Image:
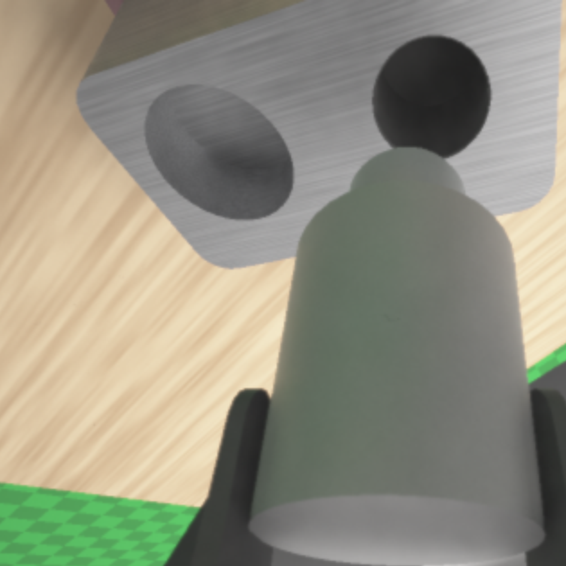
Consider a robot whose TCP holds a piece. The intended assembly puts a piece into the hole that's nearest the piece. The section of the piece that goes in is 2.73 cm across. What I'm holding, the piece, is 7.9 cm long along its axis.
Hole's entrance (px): (431, 105)
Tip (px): (407, 201)
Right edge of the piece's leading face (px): (462, 200)
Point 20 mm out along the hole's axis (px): (432, 158)
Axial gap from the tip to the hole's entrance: 27.1 mm
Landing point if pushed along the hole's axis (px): (408, 128)
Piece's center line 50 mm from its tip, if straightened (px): (403, 386)

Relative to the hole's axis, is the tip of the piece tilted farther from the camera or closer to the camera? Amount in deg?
Farther, 1°

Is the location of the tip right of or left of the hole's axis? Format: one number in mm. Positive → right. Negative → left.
-5.7

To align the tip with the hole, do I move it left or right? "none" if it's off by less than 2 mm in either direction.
Right

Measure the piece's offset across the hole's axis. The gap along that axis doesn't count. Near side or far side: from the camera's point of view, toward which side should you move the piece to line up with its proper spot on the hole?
Near side
